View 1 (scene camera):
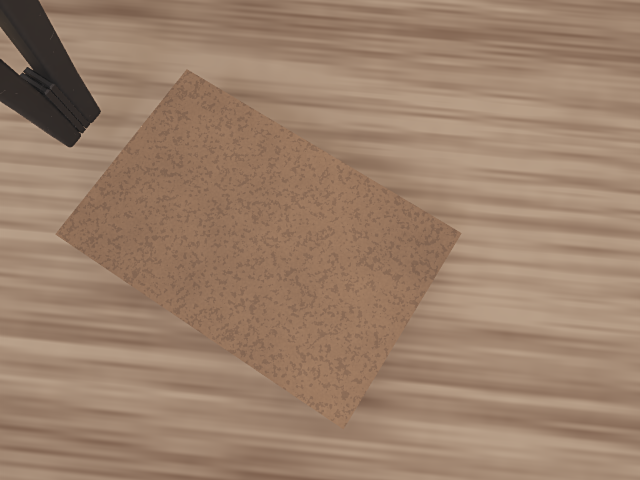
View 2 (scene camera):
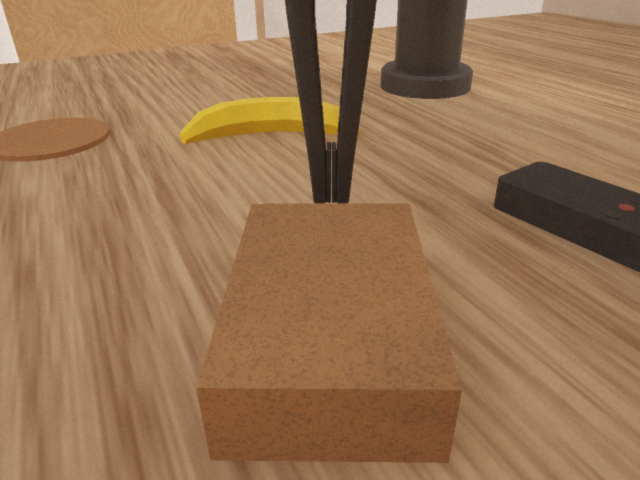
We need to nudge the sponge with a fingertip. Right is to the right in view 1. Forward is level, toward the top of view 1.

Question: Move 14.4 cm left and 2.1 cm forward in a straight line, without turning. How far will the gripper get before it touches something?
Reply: All the way
